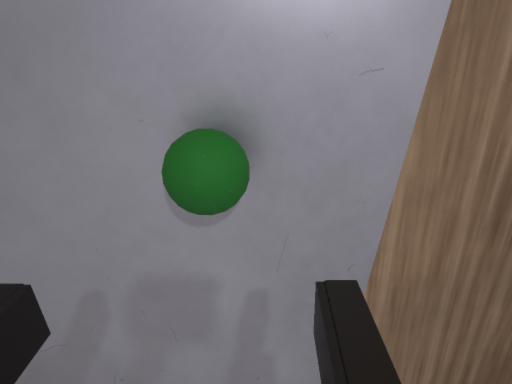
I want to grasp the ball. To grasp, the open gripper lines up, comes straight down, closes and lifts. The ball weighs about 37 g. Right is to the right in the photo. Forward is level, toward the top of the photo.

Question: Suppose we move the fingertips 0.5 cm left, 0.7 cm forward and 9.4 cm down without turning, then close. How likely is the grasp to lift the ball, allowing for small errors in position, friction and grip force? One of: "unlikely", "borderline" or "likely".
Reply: likely

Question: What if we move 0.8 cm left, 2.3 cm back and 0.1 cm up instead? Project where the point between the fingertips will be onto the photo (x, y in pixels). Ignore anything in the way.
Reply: (158, 361)

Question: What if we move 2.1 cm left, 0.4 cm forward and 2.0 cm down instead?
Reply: (130, 258)
